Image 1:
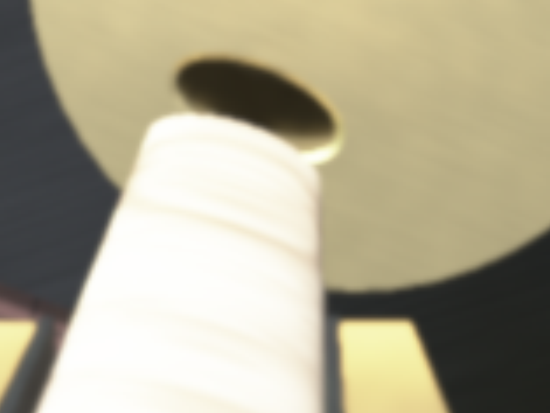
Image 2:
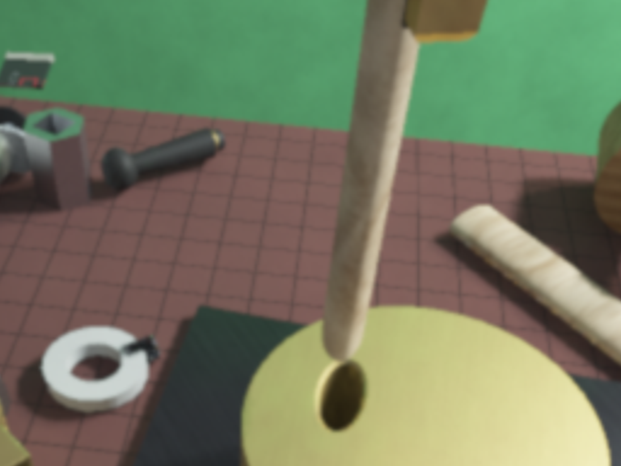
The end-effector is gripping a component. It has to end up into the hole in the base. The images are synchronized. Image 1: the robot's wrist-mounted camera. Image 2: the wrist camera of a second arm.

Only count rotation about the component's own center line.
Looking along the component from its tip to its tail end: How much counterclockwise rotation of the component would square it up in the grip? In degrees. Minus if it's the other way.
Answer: -19
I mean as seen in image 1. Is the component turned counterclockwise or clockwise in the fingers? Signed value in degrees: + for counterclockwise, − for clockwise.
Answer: -19
